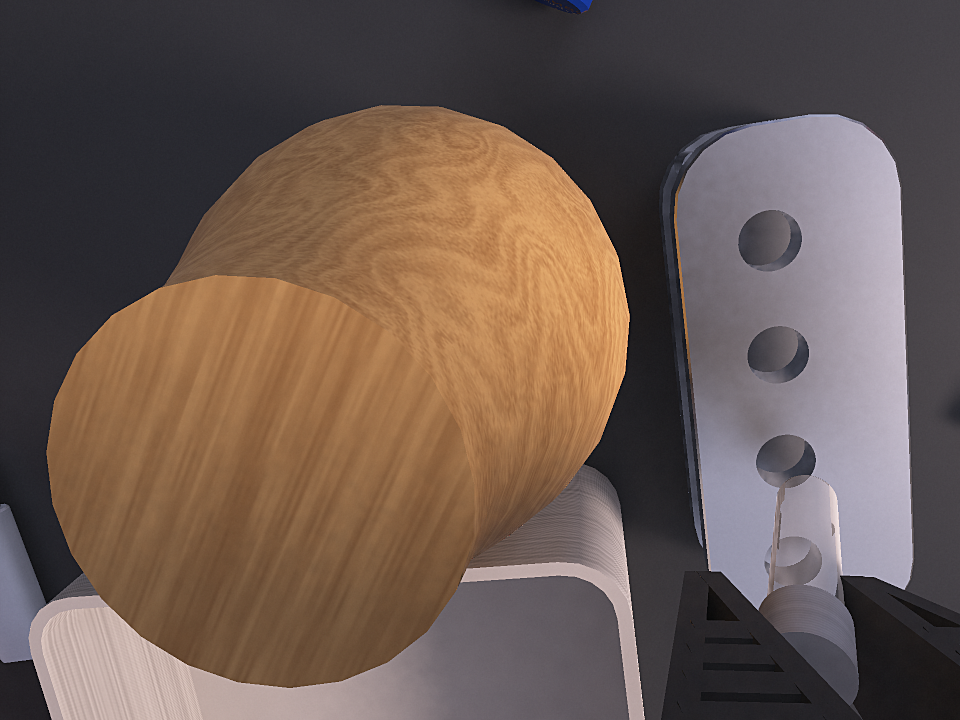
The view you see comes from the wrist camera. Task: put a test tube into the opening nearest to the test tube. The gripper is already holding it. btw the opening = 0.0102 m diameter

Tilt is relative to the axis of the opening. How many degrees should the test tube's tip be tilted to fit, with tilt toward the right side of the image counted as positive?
-14.7°
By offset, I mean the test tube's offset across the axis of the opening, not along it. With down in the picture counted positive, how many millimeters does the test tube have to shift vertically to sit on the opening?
-0.7 mm
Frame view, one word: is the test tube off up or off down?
down
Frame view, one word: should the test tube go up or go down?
up
